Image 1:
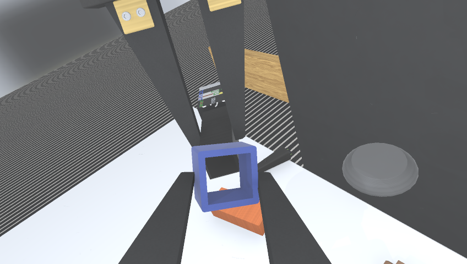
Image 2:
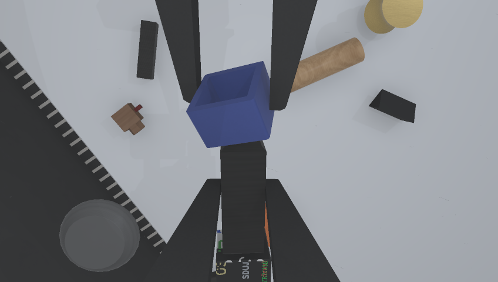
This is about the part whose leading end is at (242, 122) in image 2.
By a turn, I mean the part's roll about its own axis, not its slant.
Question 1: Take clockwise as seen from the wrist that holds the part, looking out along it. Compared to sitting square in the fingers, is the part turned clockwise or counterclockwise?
counterclockwise

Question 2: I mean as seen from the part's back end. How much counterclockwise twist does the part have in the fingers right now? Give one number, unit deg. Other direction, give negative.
4

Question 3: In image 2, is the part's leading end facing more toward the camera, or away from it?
away

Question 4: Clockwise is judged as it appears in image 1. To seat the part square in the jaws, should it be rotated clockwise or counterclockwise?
clockwise
